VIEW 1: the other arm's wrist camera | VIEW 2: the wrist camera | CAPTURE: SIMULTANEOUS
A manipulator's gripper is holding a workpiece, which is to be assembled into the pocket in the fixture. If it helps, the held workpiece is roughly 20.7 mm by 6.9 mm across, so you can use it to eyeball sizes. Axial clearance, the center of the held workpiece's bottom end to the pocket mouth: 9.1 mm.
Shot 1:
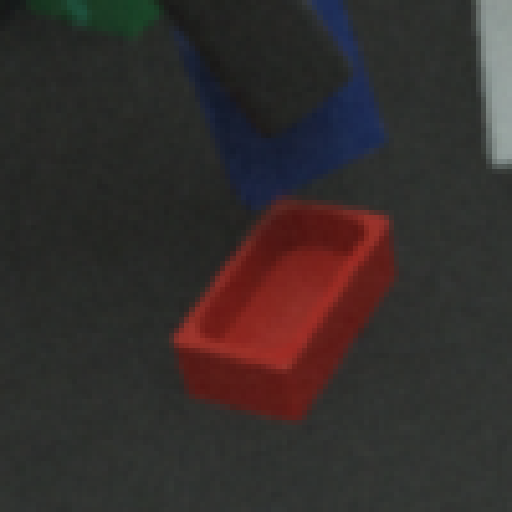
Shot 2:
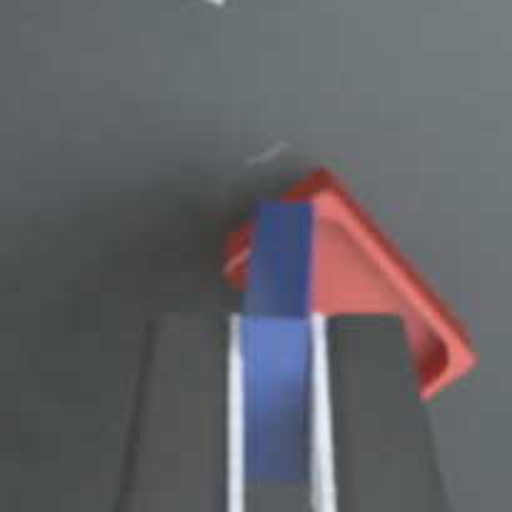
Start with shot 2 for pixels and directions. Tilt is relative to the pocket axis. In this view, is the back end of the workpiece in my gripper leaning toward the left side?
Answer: Yes
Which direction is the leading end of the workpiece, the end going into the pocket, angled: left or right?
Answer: right
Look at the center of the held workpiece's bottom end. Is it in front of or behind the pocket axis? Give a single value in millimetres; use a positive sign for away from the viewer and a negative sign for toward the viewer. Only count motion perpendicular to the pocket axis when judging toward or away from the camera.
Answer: -10.2
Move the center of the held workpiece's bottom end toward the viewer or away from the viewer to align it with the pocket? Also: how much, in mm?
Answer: away, 10.2 mm
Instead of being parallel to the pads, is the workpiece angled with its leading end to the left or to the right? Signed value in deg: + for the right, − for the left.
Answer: 4
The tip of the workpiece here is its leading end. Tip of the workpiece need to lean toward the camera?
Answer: No
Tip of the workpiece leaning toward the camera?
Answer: Yes
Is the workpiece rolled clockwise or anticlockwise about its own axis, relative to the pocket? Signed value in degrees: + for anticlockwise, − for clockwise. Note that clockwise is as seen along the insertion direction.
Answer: -39
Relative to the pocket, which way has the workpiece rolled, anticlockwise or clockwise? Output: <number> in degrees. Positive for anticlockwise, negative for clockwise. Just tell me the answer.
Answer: -39
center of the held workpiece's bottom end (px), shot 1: (310, 166)
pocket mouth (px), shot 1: (282, 276)
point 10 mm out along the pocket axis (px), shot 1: (271, 219)
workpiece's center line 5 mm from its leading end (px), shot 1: (300, 137)
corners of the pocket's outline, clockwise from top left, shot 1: (283, 202), (376, 221), (282, 357), (185, 335)
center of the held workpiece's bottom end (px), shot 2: (286, 278)
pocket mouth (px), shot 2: (351, 317)
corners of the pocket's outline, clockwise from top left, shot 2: (237, 272), (326, 204), (462, 361), (375, 424)
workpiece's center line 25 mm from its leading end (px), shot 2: (274, 394)
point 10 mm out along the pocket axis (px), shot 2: (356, 350)
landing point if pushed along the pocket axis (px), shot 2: (284, 251)
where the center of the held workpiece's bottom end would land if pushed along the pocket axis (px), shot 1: (319, 217)
